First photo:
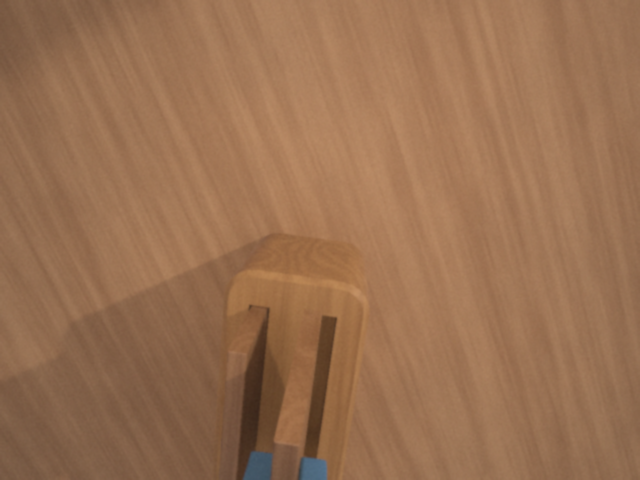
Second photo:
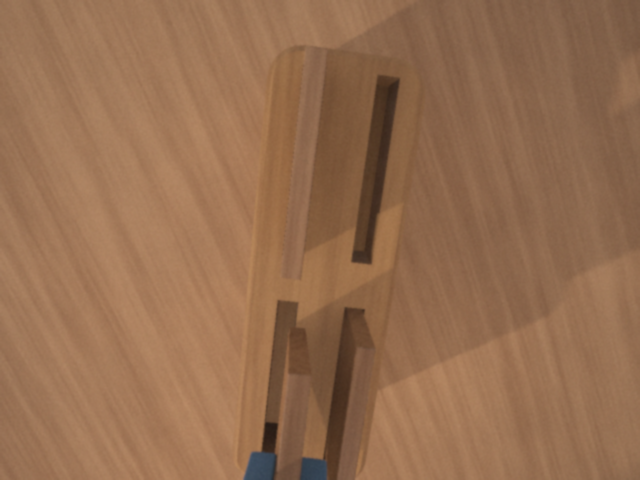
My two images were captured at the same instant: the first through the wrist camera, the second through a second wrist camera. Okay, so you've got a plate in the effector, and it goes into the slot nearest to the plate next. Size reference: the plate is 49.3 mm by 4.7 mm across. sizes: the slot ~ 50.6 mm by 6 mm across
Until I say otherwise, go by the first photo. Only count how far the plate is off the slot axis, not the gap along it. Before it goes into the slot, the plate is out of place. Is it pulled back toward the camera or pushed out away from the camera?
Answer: Pulled back
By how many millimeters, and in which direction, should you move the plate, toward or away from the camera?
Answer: 6.5 mm away from the camera
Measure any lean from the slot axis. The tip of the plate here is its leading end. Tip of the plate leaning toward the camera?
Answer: Yes
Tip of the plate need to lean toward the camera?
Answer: No
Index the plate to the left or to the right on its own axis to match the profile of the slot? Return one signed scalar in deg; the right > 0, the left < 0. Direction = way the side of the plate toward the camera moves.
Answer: 0.0
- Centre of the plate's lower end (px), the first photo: (305, 380)
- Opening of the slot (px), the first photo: (316, 392)
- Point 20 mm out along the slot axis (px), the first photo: (309, 439)
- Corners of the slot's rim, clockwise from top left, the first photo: (316, 314), (337, 317), (316, 462), (297, 459)
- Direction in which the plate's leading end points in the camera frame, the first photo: [0.10, -0.43, 0.90]
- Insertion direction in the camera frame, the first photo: [0.07, -0.27, 0.96]
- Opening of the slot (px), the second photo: (279, 381)
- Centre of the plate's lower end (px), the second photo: (287, 410)
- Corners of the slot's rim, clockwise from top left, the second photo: (277, 299), (298, 302), (280, 456), (260, 454)
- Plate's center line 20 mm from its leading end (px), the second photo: (287, 445)
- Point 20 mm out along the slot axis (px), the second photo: (274, 422)
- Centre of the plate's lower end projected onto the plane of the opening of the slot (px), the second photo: (288, 401)
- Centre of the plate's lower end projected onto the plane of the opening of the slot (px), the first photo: (306, 371)
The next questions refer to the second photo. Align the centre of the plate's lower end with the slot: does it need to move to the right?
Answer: No
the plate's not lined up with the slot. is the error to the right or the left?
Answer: to the right
